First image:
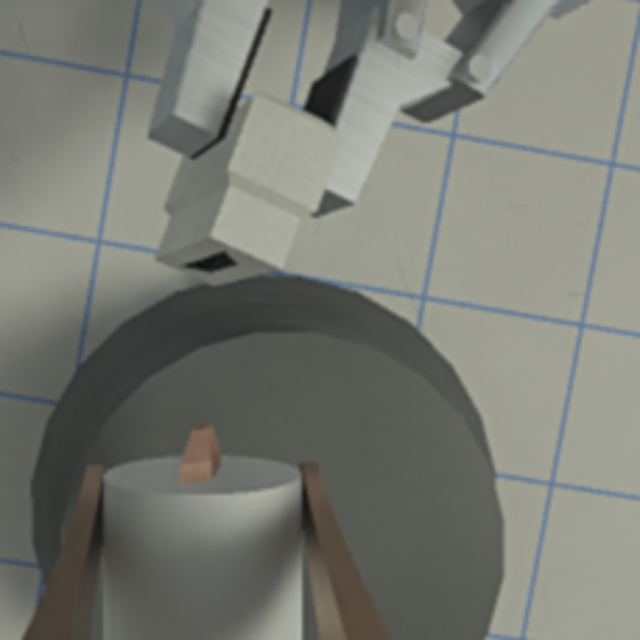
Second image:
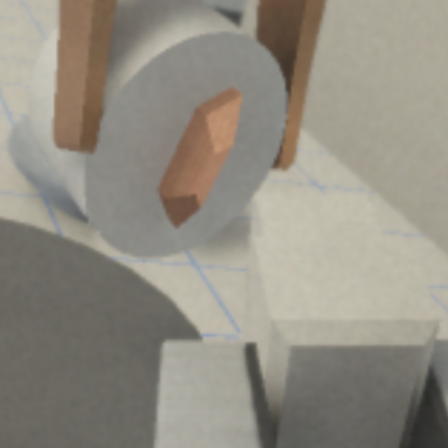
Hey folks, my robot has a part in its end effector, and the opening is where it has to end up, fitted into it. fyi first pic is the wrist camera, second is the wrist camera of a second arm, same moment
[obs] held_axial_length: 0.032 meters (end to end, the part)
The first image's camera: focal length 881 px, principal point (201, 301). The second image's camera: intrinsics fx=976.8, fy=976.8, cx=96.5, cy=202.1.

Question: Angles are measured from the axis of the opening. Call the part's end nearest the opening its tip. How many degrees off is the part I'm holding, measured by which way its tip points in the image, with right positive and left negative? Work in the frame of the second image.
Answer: 22°

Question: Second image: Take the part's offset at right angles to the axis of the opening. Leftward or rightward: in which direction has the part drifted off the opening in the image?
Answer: Leftward

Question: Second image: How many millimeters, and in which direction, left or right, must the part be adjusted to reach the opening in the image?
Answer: 7.2 mm, right

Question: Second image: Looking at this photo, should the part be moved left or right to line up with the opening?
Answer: It should be moved right.

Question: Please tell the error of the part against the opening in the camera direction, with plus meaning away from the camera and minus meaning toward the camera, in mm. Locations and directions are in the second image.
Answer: -2.7 mm
